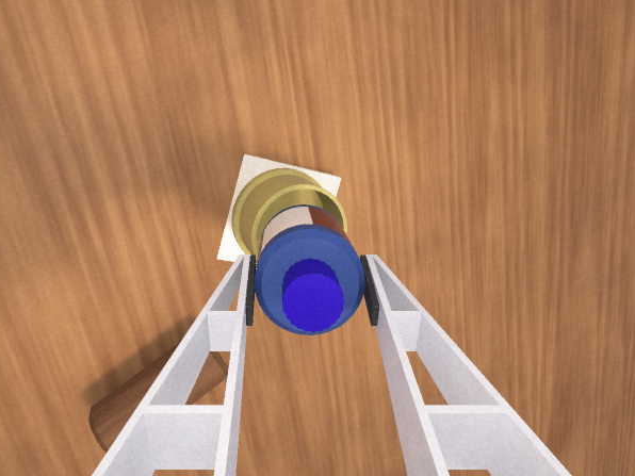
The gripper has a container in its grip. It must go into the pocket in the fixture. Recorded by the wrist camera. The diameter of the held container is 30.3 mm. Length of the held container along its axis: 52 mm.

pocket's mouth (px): [301, 234]
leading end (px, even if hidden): [303, 245]
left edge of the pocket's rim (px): [256, 239]
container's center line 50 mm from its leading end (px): [312, 300]
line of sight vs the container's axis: 15.7 degrees
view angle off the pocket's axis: 27.0 degrees
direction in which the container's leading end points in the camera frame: [0.00, -0.15, 0.99]
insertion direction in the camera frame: [-0.31, -0.20, 0.93]
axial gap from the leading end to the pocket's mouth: 6.3 mm
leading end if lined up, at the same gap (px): [307, 239]
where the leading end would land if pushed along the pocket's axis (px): [297, 240]

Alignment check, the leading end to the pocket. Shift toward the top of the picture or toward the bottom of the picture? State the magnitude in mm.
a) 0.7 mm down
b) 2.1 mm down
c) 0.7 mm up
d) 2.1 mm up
d

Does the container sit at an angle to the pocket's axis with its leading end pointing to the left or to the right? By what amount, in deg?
right, 18.0 degrees

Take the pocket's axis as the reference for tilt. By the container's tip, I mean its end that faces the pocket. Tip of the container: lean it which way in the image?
Left

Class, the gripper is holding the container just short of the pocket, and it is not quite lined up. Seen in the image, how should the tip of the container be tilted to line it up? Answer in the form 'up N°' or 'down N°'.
up 3.7°

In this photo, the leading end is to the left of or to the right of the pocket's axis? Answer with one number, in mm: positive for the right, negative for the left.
-1.6
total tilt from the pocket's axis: 18.4 degrees
